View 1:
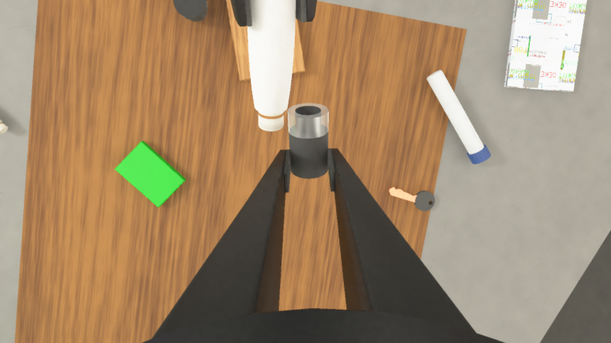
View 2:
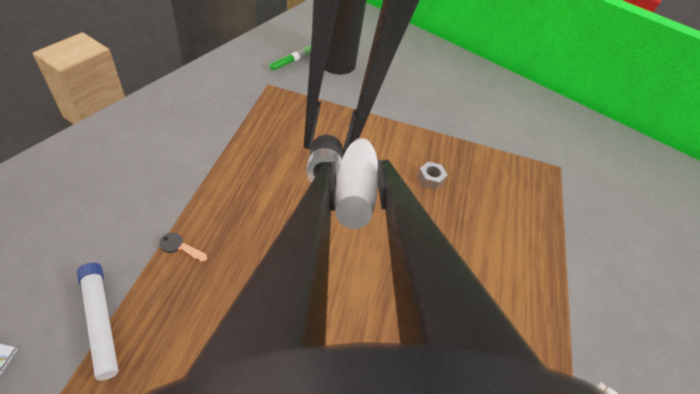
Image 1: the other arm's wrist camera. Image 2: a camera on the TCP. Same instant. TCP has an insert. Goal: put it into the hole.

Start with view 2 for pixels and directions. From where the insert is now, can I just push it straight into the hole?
Not yet. Tilt the insert's tail end 4° right and 4° away from the camera, pivoting on its tip. Move the insert 14.4 mm left and 11.3 mm away from the camera. Then push it straight in.
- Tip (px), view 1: (270, 125)
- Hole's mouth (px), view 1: (308, 110)
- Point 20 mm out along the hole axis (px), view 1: (306, 52)
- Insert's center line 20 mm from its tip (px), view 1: (271, 64)
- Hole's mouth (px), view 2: (324, 172)
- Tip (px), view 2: (361, 147)
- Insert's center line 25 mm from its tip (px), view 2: (358, 170)
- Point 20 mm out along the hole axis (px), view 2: (321, 195)
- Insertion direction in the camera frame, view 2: [0.00, -0.47, 0.88]
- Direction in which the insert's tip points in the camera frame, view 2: [0.06, -0.40, 0.91]
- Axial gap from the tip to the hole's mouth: 0.5 mm
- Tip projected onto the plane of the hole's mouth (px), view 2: (361, 147)
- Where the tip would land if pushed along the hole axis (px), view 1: (271, 127)
